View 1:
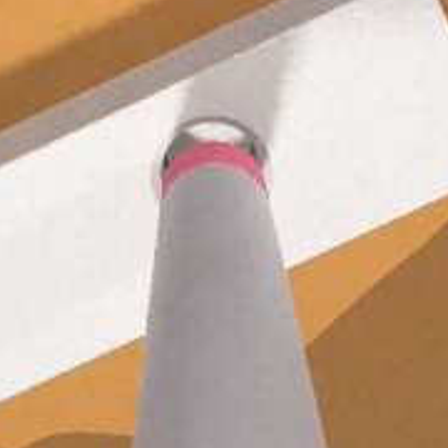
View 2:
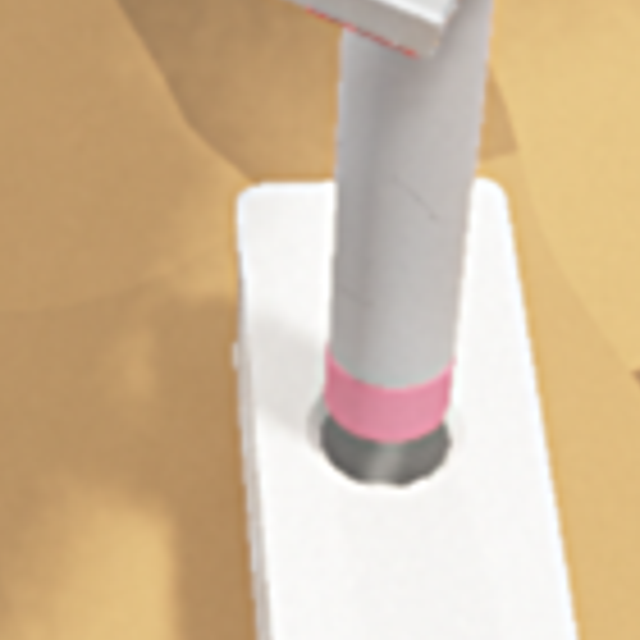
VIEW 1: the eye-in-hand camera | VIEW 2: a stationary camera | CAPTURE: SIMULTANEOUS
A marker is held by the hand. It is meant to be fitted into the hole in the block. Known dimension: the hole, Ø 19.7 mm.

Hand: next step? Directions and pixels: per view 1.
It's lined up and straight, so slide it straight in.
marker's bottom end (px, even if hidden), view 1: (213, 189)
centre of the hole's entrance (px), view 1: (211, 175)
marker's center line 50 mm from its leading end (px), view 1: (222, 351)
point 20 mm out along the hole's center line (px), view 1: (217, 217)
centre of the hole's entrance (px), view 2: (385, 429)
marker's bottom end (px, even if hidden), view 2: (387, 396)
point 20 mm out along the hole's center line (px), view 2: (391, 334)
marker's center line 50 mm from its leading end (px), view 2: (407, 147)
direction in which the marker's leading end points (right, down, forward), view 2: [-0.05, 0.60, 0.80]
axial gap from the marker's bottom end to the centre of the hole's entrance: 7 mm
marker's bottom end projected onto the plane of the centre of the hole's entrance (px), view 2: (385, 429)
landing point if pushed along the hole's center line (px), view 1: (211, 175)
